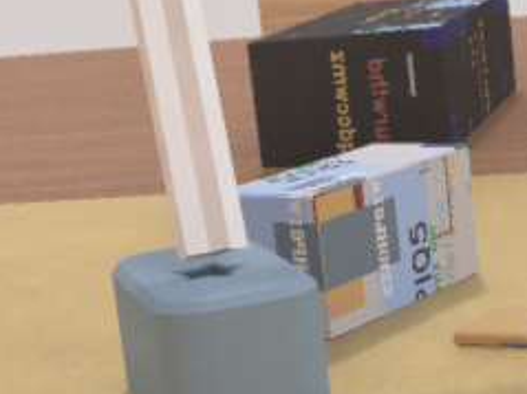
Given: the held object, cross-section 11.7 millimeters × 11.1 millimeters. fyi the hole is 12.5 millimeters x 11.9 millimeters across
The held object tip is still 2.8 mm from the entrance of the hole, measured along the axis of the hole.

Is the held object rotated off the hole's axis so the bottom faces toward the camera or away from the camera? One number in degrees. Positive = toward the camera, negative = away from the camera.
16
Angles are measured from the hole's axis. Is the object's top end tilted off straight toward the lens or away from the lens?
Away from the lens, 16 degrees.
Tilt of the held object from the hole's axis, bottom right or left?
Right
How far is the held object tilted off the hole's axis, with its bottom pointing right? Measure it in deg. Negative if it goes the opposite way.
4
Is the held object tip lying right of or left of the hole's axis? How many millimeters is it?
Right, 1 mm
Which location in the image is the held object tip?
(212, 253)
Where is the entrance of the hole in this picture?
(208, 270)
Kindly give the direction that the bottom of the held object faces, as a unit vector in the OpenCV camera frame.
[0.20, 0.98, -0.07]
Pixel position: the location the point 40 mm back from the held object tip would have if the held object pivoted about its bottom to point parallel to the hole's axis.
(181, 11)
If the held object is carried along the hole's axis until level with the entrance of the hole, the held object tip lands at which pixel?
(214, 270)
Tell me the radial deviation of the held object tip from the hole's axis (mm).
1 mm
